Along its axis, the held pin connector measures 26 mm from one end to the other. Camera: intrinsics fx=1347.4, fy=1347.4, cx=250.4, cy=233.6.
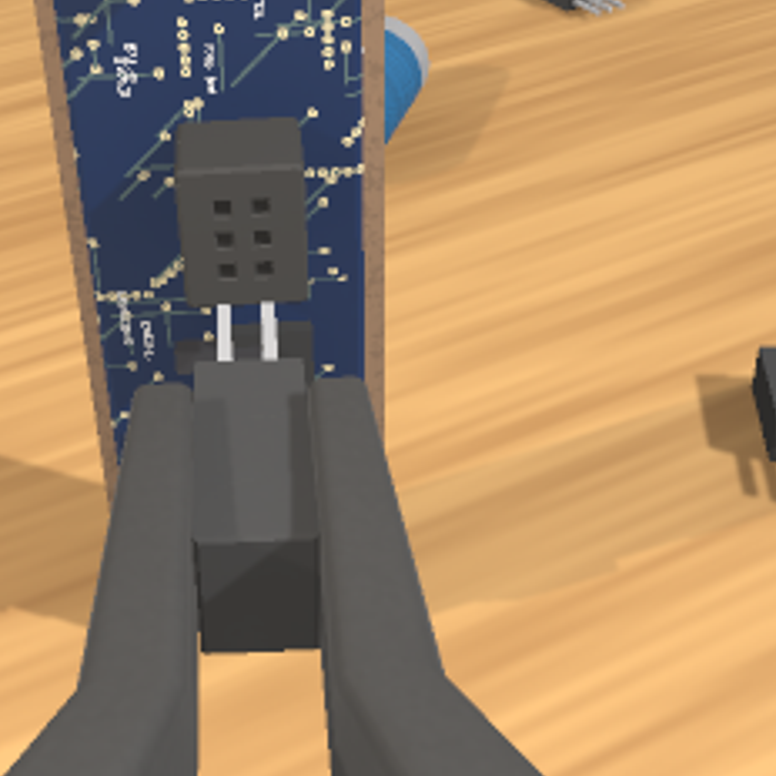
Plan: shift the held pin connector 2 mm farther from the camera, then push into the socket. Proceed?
No. Swing the held pin connector's back end 2.7 deg closer to the camera, pivoting on its tip. Then make that move, and push it straight in.
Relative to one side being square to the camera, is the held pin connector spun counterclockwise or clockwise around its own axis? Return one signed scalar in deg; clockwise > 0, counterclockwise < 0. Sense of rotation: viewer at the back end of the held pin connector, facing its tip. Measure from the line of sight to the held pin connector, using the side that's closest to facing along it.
0.4
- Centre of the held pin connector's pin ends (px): (246, 342)
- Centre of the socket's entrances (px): (243, 240)
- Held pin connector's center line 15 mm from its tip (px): (253, 476)
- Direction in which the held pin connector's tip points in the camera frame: [-0.03, -0.58, 0.82]
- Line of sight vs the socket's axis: 32.7 deg
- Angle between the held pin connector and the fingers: 2.5 deg
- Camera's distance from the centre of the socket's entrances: 12.6 cm
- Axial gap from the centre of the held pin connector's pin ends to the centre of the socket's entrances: 19 mm
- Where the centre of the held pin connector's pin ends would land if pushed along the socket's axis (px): (242, 218)
